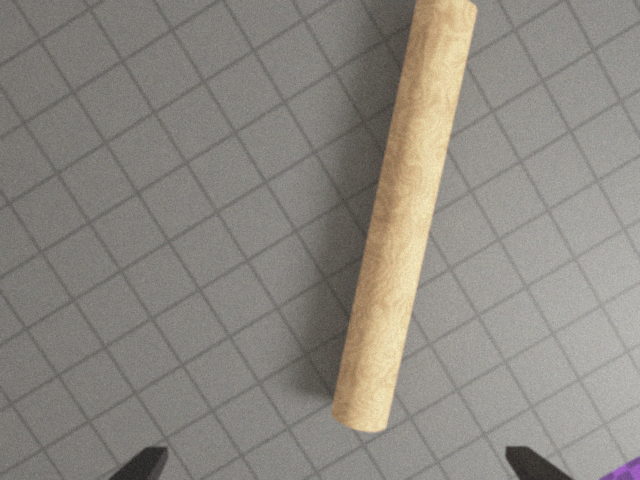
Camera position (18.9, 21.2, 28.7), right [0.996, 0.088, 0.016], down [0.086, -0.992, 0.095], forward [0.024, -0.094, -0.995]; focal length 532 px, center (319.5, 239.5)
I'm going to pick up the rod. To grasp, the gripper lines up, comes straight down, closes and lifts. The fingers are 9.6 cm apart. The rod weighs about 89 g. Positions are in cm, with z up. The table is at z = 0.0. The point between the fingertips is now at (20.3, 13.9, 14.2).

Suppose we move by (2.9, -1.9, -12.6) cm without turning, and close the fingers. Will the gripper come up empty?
No

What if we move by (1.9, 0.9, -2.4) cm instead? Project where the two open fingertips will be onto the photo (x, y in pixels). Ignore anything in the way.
(247, 394) and (538, 394)

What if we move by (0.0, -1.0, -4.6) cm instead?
(200, 417) and (458, 417)

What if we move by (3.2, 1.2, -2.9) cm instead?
(288, 383) and (571, 383)
